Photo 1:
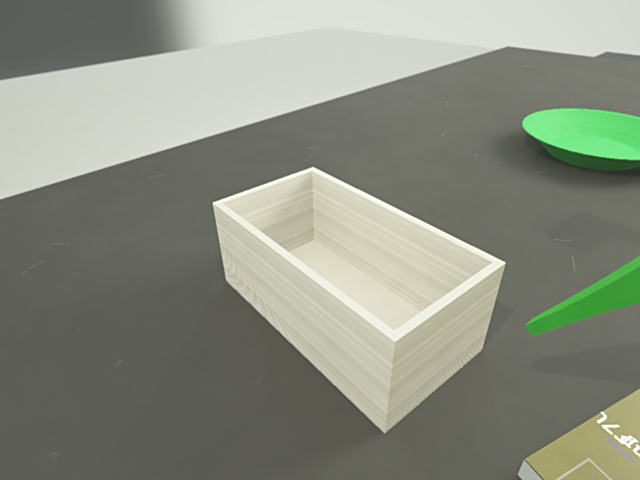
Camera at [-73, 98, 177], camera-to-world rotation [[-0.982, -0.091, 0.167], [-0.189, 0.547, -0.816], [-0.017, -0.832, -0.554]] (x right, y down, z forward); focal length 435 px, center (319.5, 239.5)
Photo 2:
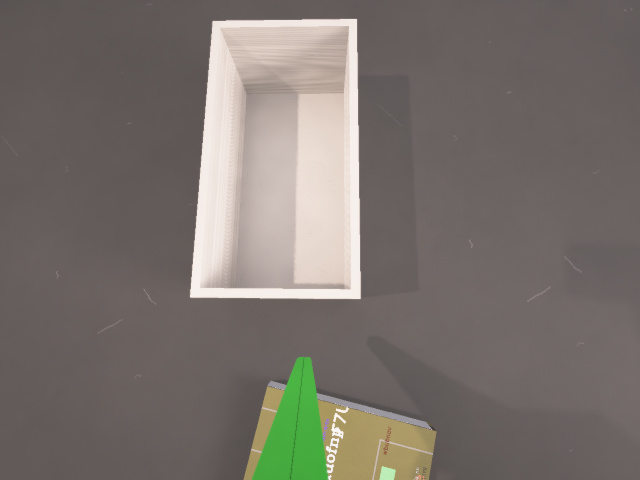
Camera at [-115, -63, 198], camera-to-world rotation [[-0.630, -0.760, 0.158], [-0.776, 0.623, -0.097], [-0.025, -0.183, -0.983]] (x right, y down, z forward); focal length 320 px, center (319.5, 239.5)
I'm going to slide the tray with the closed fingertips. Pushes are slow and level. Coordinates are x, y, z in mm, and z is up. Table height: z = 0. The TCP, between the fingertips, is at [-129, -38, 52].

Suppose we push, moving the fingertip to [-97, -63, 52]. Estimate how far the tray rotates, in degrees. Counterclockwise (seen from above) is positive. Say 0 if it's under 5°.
0
